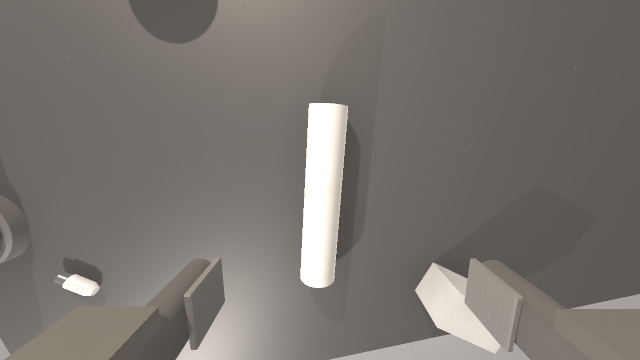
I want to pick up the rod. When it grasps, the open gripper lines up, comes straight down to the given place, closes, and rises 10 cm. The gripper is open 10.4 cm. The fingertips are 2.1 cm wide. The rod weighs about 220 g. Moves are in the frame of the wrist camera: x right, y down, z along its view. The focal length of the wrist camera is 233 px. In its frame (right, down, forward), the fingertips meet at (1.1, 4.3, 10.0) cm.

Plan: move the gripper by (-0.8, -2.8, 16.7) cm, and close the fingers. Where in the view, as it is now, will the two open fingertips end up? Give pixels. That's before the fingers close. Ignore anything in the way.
(277, 192) and (368, 193)

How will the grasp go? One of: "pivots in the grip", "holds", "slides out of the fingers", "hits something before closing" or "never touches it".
holds

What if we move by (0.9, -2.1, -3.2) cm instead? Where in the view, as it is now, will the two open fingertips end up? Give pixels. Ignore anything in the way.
(210, 253) and (566, 255)

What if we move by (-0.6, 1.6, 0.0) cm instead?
(209, 316) and (452, 317)
